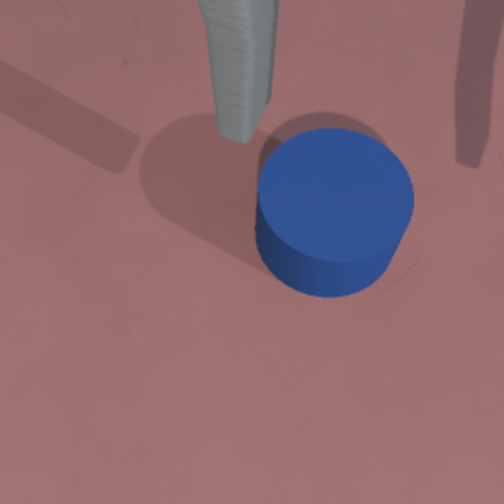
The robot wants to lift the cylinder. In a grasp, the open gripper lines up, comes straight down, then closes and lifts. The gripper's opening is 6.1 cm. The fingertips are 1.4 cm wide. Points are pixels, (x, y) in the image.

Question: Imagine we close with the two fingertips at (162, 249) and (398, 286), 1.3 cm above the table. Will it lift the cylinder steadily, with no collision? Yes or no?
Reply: No
